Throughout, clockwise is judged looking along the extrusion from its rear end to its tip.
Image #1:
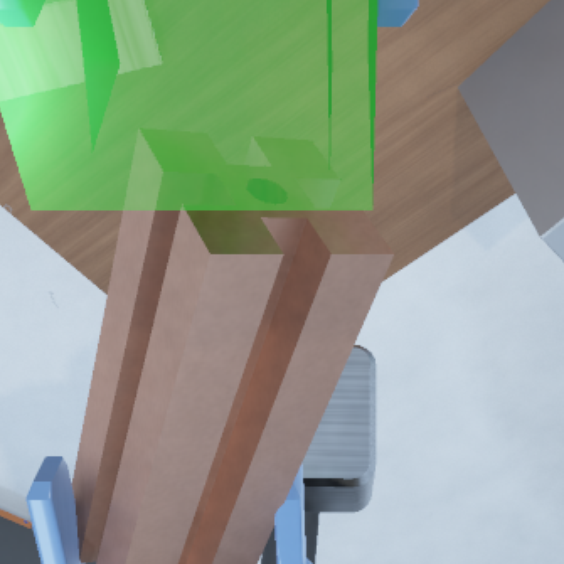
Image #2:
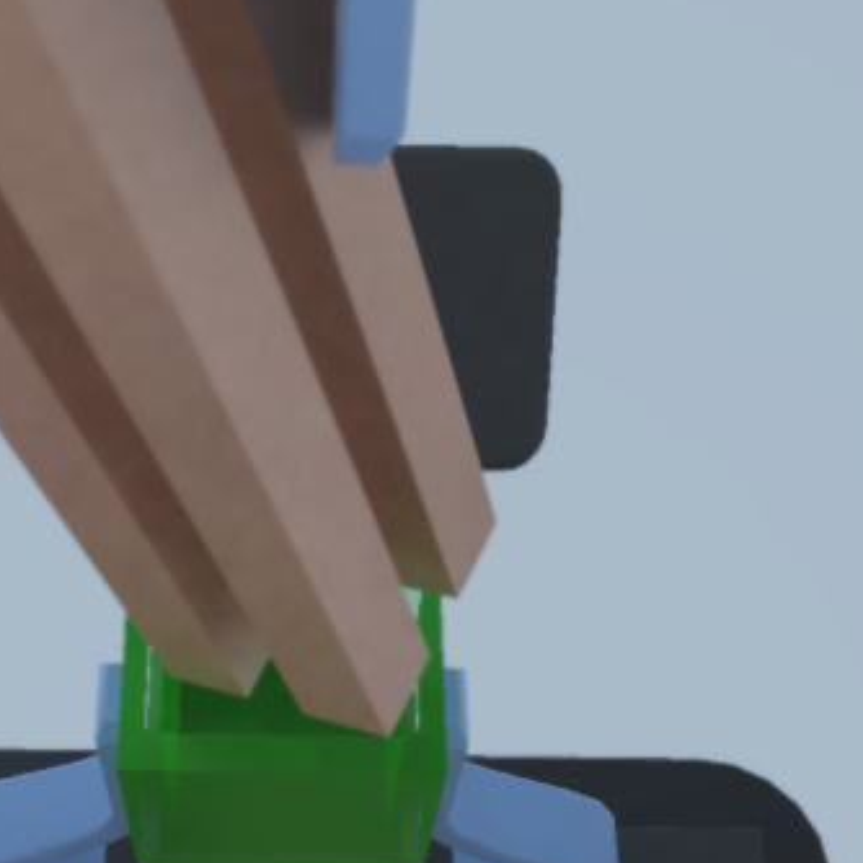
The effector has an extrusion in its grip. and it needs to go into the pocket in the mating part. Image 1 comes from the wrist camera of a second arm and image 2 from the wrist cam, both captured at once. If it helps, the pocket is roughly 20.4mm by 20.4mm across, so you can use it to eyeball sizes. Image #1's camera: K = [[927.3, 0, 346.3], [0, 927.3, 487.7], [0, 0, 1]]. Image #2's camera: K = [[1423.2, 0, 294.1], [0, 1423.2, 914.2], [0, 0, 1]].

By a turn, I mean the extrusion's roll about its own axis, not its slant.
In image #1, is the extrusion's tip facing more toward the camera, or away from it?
Toward
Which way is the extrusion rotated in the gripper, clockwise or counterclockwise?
Clockwise
